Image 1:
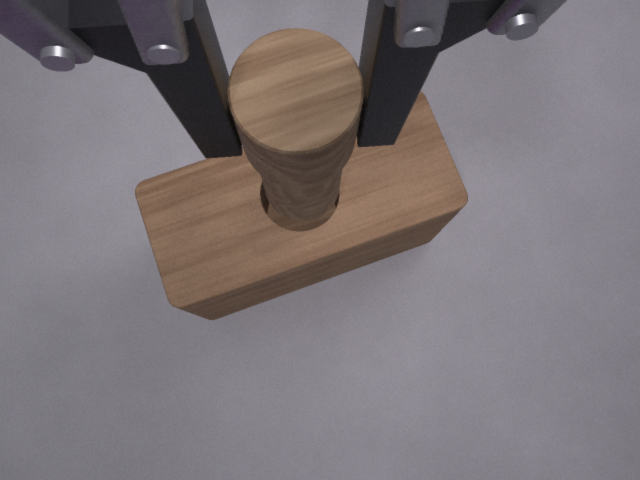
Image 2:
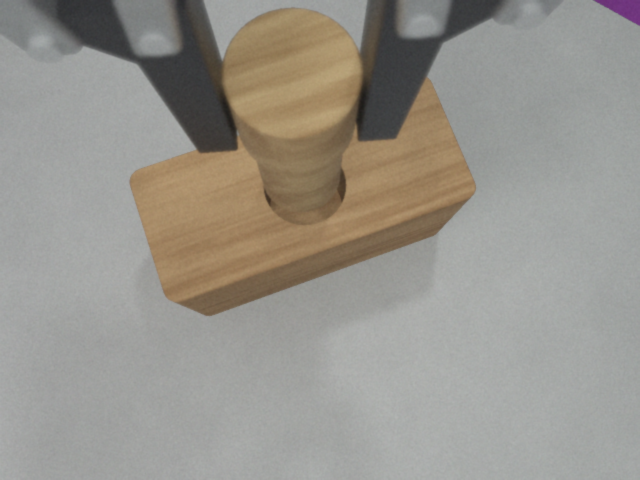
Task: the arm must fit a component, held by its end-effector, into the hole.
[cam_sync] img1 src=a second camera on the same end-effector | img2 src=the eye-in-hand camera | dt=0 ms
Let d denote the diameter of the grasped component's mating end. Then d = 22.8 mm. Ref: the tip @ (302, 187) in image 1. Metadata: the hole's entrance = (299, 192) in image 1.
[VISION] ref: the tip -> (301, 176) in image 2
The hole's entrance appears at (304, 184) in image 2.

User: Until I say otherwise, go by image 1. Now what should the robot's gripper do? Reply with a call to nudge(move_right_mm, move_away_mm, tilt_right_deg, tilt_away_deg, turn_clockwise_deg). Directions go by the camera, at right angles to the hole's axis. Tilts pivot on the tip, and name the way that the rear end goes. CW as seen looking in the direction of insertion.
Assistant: nudge(-1.0, 0.4, 0, 0, 0)

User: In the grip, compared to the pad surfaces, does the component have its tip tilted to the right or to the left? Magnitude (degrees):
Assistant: 0°
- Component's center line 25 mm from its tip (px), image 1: (300, 159)
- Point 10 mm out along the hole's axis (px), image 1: (298, 183)
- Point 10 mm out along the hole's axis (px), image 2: (304, 175)
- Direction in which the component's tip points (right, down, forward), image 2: [0.00, 0.20, 0.98]
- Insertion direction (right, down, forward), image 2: [-0.01, 0.20, 0.98]
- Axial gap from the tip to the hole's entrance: 7 mm
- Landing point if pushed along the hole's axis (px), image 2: (301, 184)
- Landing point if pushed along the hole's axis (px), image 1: (302, 193)
